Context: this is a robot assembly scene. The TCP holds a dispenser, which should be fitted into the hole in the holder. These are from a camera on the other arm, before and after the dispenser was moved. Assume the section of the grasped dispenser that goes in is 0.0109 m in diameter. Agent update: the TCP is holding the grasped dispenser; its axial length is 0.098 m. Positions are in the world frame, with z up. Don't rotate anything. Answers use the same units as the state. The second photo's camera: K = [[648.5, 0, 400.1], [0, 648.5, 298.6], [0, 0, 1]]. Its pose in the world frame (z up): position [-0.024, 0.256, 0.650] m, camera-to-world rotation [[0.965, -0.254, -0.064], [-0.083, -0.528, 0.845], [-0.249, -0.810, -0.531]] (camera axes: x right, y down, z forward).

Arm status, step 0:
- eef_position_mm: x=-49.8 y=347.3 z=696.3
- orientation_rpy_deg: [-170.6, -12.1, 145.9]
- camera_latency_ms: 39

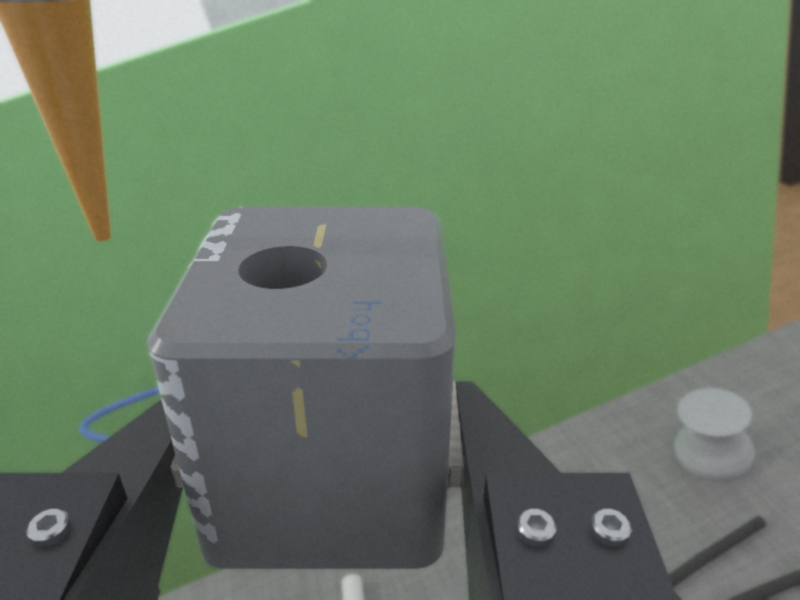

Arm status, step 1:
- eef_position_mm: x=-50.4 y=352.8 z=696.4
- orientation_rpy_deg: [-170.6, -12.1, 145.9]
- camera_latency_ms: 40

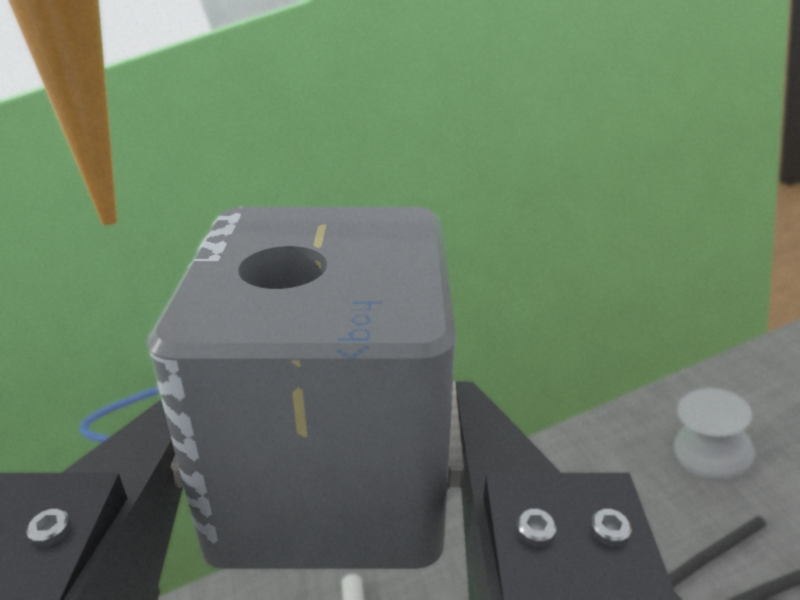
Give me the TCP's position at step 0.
x=-49.8 y=347.3 z=696.3
